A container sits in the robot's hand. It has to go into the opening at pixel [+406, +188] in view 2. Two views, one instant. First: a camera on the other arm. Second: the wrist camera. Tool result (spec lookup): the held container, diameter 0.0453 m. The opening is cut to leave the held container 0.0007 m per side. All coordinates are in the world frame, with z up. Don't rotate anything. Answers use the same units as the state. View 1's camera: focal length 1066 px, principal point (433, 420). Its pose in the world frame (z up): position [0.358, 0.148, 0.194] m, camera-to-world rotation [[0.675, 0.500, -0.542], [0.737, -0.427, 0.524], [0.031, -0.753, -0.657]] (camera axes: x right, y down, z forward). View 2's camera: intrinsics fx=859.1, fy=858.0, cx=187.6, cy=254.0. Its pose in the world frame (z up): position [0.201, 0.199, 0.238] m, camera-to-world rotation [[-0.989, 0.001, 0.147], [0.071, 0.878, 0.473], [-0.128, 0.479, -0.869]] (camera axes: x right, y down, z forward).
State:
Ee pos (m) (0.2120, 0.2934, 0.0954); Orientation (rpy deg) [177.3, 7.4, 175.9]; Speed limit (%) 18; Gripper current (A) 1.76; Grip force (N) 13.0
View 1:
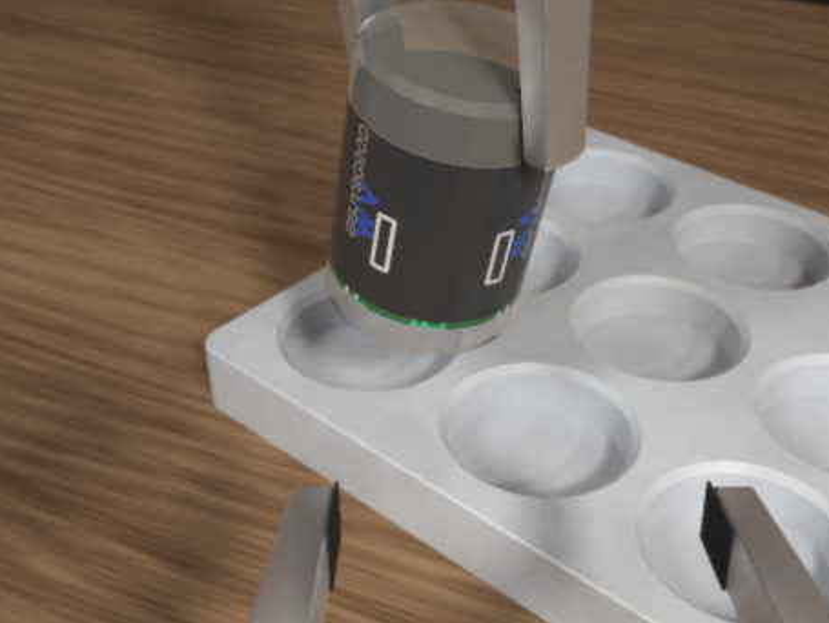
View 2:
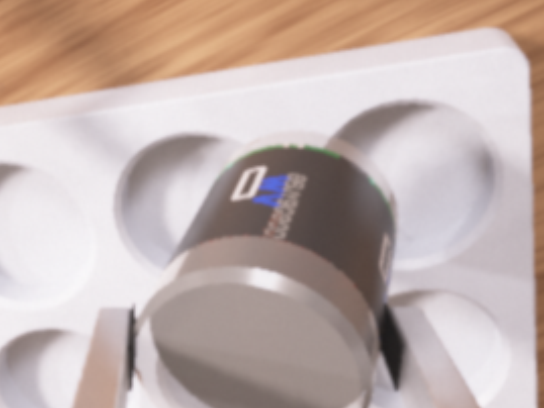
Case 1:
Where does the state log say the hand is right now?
(0.2120, 0.2934, 0.0954)
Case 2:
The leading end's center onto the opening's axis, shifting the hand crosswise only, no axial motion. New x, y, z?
(0.1848, 0.3004, 0.0954)
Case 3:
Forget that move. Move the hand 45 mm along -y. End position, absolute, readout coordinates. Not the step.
(0.2120, 0.2484, 0.0954)
